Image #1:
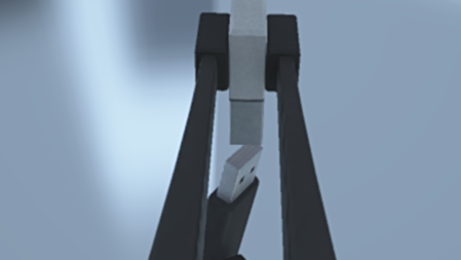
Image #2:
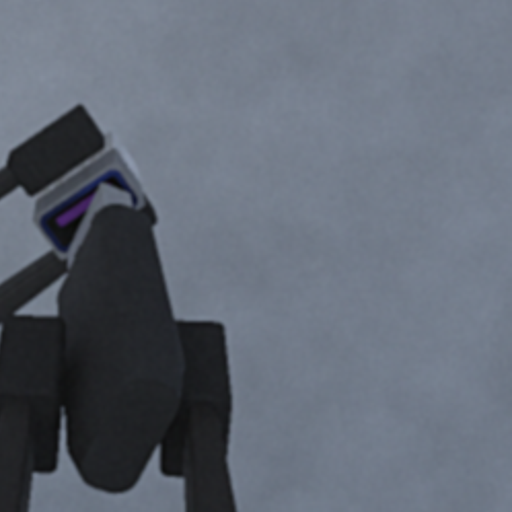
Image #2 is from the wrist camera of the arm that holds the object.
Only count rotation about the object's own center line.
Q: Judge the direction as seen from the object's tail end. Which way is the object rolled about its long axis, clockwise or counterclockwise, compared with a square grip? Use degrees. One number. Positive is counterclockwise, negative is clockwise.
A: -23

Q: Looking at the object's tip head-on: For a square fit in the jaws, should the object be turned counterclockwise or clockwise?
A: Clockwise

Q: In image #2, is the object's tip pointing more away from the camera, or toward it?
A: Away
